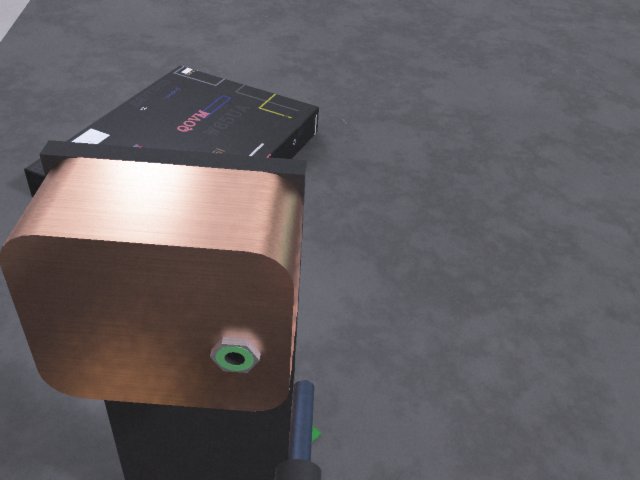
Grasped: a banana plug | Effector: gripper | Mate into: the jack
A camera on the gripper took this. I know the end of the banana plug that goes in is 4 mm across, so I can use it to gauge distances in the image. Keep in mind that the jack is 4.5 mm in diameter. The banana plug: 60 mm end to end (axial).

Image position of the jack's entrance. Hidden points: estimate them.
[234, 358]
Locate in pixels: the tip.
[304, 384]
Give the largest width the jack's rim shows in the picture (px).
21 px
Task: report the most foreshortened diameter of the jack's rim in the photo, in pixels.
13 px
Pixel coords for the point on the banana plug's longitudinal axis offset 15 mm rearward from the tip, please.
[299, 455]
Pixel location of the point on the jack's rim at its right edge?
[245, 360]
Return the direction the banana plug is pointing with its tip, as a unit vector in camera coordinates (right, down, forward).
[0.03, -0.65, 0.75]
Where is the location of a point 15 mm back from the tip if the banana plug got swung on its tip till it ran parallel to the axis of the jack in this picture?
[298, 455]
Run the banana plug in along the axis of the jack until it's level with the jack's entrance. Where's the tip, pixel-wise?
[308, 331]
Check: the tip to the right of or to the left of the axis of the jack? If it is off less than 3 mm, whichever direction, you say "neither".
Right
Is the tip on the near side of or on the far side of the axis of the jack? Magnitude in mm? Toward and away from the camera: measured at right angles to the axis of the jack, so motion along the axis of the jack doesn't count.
Near side, 12 mm
